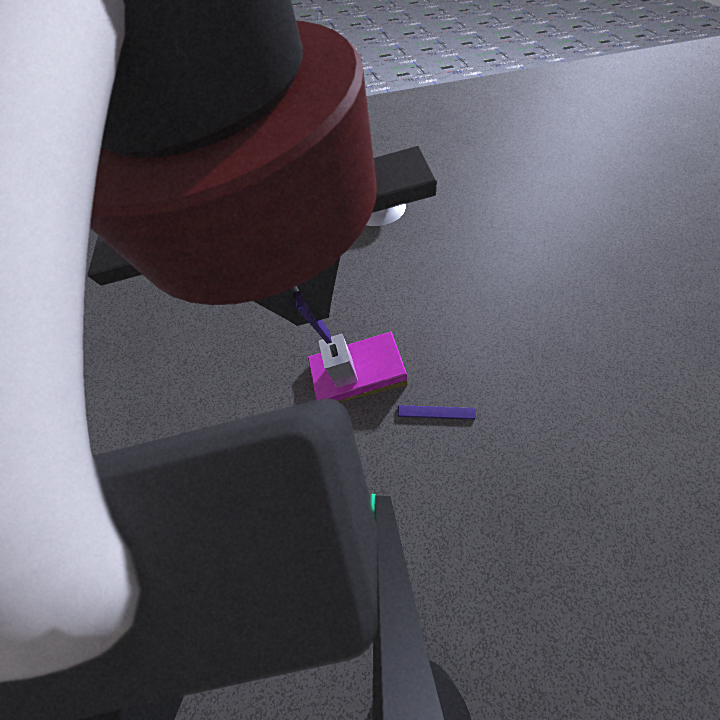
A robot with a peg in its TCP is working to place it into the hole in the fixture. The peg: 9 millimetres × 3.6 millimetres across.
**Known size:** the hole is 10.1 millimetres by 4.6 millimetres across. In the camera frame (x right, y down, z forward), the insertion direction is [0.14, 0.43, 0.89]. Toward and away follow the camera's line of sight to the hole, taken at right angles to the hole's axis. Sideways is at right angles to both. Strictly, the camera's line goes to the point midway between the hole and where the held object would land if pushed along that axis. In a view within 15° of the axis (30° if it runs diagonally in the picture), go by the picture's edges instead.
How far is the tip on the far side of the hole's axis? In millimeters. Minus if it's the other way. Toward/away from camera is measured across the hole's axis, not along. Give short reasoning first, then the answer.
Tip at [328, 337], hole at [333, 350]
Gap along the axis ≈ 12.4 mm
Pushed straight in, it lands at [332, 346]
Its miss has a component of 3.9 px away from the camera
Scale that way ≈ 1.23 px/mm
Offset = 3.9 / 1.23 = 3.2 mm
Answer: 3.2

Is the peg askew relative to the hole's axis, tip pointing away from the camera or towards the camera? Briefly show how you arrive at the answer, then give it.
If it were straight, the peg would be seen about 35° from end-on
It's seen about 21° from end-on
Its tail end leans 35 - 21 = 14° towards the camera, so its tip points away from the camera
Answer: away
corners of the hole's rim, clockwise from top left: [329, 345], [335, 343], [338, 355], [331, 357]
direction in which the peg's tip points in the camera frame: [0.11, 0.19, 0.98]
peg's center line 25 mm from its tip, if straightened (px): [317, 314]
